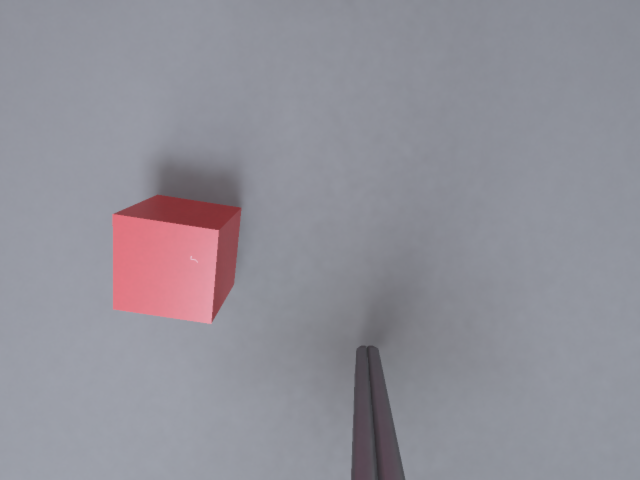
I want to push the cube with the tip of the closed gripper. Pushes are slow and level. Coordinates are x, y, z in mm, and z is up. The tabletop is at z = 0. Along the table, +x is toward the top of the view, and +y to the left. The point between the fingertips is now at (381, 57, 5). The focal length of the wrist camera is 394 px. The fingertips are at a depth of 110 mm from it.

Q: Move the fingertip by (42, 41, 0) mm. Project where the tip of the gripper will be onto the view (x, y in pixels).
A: (206, 208)

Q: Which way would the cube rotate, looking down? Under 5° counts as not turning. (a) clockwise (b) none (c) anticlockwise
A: c

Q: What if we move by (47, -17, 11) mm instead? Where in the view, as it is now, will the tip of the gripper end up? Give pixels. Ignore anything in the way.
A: (457, 195)

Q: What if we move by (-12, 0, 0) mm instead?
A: (364, 390)

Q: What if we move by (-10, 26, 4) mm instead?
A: (271, 393)

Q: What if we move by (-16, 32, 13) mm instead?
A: (245, 434)
